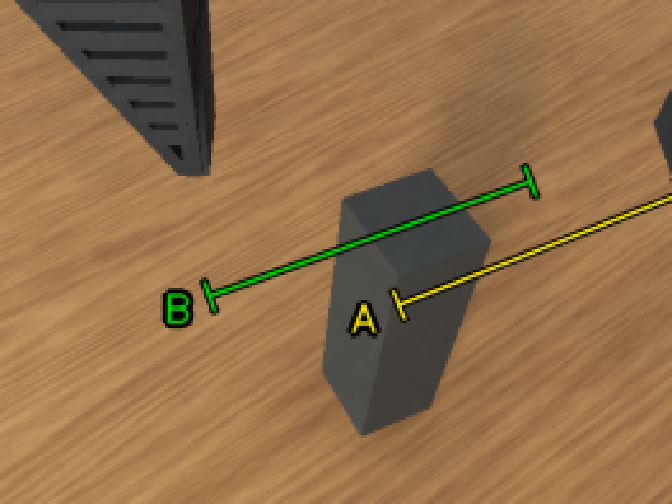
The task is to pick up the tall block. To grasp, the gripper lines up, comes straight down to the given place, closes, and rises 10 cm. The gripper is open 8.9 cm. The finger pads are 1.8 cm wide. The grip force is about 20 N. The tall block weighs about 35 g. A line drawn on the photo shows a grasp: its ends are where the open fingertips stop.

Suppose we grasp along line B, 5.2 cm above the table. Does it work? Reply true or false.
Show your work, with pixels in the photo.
Open fingertips: [209, 296] and [530, 181]
Way in: clear.
The fingers overlap it by 1.8 cm from their tips.
Width at the pads: 2.2 cm
Once gripped, the pads press on it head-on.
Weight: about 35 g
Center of mass: [392, 317], 1.0 cm horizontally from the middle of where it's gripped
The pads can hold that.
Answer: true
